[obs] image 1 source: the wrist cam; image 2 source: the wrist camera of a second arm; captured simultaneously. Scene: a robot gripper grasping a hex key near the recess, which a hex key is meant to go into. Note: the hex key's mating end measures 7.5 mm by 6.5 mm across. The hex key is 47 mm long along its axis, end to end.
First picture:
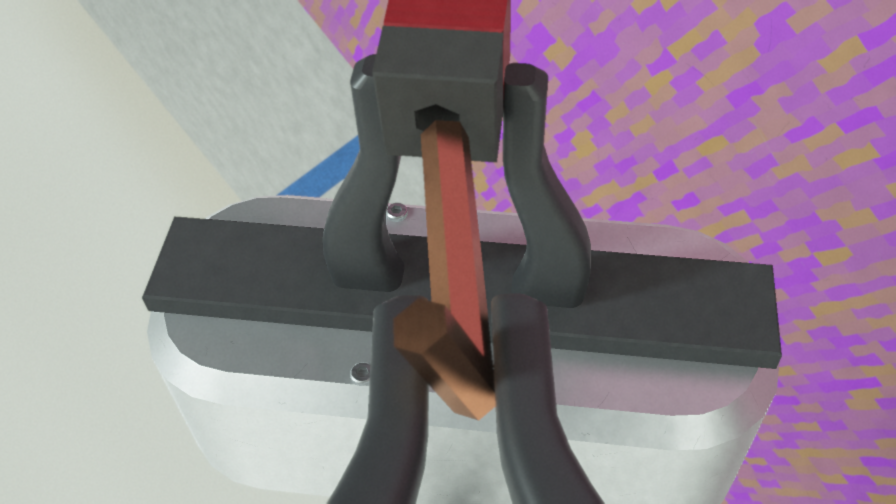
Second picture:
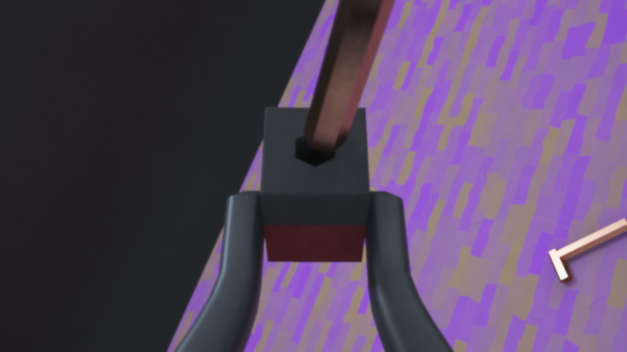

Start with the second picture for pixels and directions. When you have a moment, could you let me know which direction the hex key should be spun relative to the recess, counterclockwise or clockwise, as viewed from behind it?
Clockwise
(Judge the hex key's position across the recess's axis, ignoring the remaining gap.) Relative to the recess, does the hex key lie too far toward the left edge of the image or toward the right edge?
It lies too far toward the right edge.
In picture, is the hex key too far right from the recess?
Yes
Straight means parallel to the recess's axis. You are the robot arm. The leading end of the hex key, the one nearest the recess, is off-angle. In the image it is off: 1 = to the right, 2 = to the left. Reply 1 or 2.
2
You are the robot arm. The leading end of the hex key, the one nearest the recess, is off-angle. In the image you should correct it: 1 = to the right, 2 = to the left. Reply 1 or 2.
1
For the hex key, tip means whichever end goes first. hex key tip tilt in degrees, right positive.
-11
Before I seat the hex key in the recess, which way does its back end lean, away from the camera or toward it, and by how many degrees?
Away from the camera, by 4 degrees.
